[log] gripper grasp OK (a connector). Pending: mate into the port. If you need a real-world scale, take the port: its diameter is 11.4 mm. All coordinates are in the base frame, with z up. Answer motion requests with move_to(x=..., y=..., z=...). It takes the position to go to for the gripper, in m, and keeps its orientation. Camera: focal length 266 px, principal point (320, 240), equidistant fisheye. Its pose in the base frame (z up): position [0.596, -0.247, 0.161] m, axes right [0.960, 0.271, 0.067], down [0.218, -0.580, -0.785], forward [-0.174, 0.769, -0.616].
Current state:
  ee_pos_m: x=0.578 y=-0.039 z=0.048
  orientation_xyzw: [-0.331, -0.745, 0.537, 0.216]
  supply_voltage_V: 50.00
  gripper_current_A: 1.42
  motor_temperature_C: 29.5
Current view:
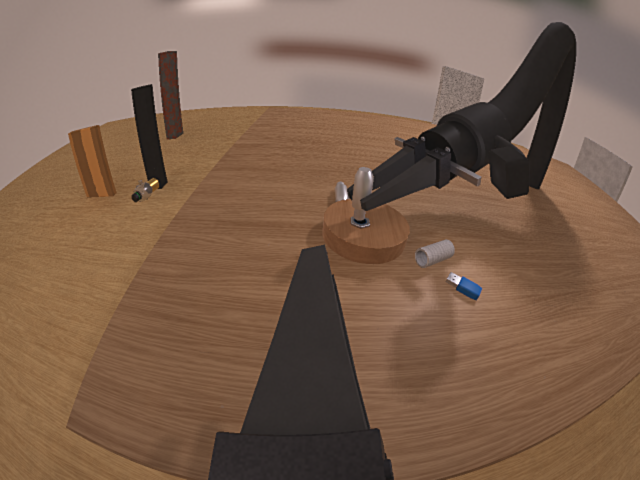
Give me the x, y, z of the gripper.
x=0.578 y=-0.039 z=0.048
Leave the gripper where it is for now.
move_to(x=0.578, y=-0.039, z=0.048)
